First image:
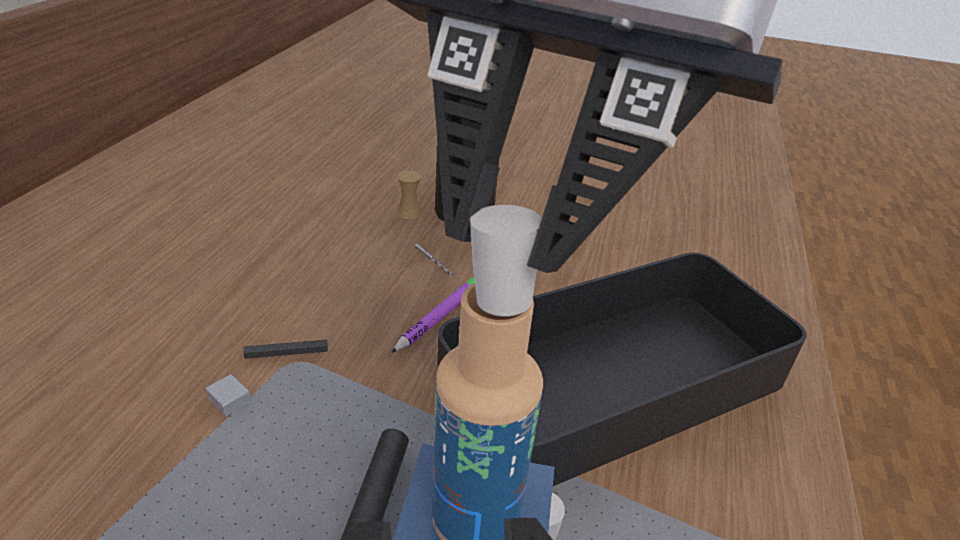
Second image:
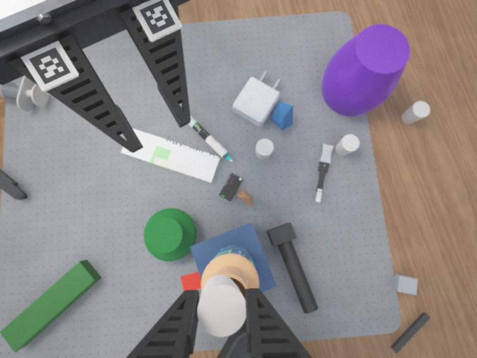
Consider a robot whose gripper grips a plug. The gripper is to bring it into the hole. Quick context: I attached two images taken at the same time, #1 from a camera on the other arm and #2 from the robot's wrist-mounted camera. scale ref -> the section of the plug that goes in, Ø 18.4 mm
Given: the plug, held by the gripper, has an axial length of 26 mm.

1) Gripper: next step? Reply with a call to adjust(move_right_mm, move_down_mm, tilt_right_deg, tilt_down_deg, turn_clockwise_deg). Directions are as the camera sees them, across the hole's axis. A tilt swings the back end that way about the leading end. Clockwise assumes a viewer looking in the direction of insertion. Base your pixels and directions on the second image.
adjust(3.8, 3.2, -6, -3, 0)
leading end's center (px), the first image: (504, 300)
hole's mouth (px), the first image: (497, 299)
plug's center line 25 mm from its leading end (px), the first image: (506, 223)
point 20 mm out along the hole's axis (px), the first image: (503, 244)
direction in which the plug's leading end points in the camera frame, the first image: [0.00, 0.86, 0.51]
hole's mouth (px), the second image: (227, 297)
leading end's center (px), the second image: (219, 291)
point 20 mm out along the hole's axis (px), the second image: (226, 308)
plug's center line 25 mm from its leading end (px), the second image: (222, 309)
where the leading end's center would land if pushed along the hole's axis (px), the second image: (220, 290)
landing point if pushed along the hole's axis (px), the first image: (503, 310)
